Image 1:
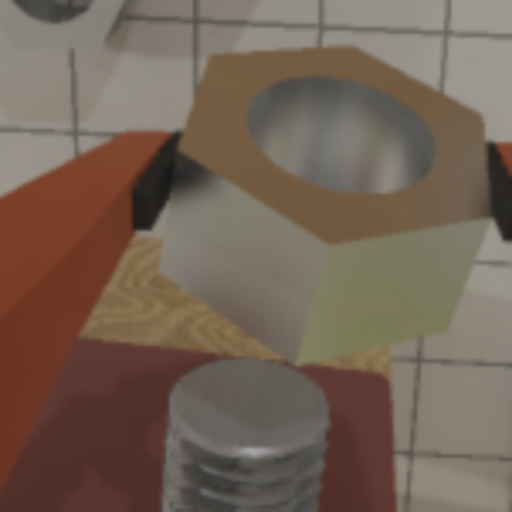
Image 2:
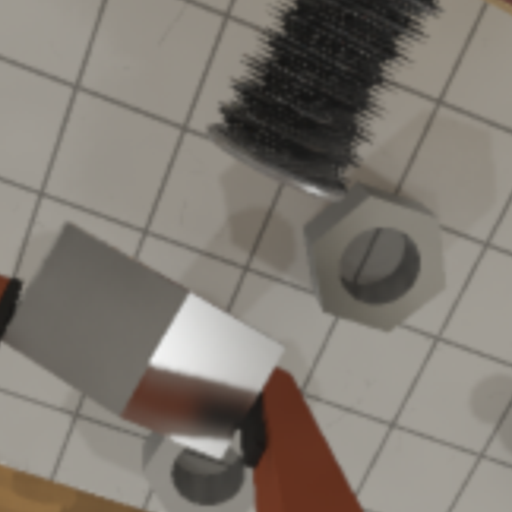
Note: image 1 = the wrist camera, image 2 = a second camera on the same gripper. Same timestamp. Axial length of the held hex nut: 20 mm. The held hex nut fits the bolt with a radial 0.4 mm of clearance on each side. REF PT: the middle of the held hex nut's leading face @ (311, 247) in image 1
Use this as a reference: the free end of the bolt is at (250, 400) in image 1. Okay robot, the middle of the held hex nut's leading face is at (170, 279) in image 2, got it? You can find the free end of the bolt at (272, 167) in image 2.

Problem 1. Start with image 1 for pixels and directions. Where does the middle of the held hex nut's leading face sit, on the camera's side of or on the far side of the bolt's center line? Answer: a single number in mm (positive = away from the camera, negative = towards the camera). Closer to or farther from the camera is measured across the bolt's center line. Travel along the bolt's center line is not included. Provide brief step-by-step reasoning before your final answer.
Image 1: leading end at (311, 247), bolt at (250, 400)
Image 2: leading end at (170, 279), bolt at (272, 167)
Let g be the gap along the axis, d the offset away from image 1's camera, and s the offset to the right in image 1
s ≈ 6.1 mm
In image 1 it looks 21.2 mm out along the axis: 0.82 g + 0.57 d - 0.01 s = 21.2
In image 2 it looks 23.2 mm out along the axis: 0.99 g - 0.13 d + 0.02 s = 23.2
Solving: g = 23.7 mm, d = 3.2 mm
Answer: 3.2
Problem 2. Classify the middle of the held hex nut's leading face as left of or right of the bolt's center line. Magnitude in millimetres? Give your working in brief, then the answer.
Leading end at (311, 247), bolt at (250, 400)
Gap along the axis ≈ 23.7 mm
Pushed straight on, it lands at (293, 391)
Its miss has a component of 41.8 px right
Scale that way ≈ 6.86 px/mm
Offset = 41.8 / 6.86 = 6.1 mm
Answer: Right, 6.1 mm
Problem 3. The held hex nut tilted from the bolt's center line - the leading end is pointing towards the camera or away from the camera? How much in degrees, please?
Away, 16 deg
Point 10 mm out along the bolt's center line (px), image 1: (256, 339)
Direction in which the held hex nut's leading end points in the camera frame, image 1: [-0.21, 0.79, 0.57]
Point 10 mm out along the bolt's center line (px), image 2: (242, 225)
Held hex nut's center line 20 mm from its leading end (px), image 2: (109, 385)
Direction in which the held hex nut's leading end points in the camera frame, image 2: [0.50, -0.87, -0.05]
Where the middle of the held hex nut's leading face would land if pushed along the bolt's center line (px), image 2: (235, 146)
